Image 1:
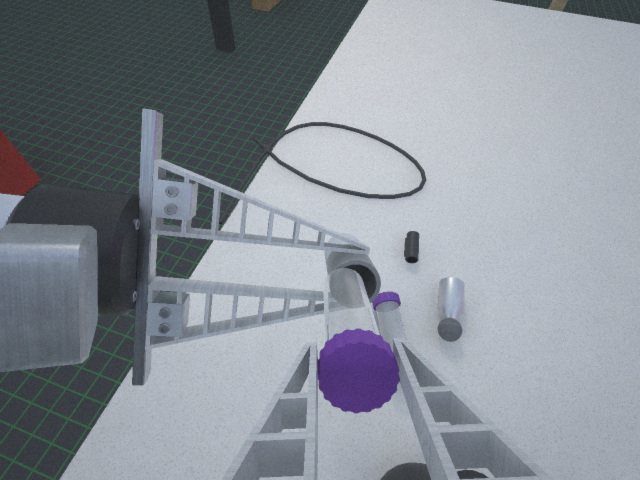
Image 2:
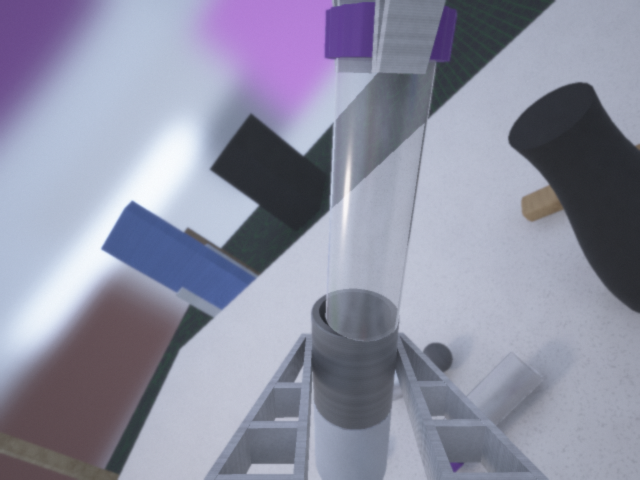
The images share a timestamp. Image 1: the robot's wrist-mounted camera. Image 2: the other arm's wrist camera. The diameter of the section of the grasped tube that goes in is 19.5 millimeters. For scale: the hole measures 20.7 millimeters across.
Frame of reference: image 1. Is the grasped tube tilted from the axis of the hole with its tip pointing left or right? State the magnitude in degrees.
2 degrees right

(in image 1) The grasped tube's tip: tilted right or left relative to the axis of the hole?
right

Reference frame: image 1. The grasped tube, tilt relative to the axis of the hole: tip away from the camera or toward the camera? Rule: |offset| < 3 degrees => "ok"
ok

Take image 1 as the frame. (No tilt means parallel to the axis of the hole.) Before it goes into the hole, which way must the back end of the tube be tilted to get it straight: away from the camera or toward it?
The back end must be tilted 2° toward the camera.
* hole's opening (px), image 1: [355, 284]
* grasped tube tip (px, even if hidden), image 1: [343, 286]
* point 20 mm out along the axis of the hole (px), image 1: [360, 300]
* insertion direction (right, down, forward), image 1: [-0.03, -0.22, 0.97]
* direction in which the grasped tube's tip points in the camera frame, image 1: [0.00, -0.26, 0.97]
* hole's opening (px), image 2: [354, 310]
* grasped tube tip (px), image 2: [361, 319]
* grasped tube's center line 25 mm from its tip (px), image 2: [369, 235]
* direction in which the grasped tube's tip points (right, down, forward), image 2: [-0.03, 0.91, 0.42]
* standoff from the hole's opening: 1.1 mm
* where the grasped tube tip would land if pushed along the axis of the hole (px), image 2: [361, 323]
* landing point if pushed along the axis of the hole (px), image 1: [343, 285]
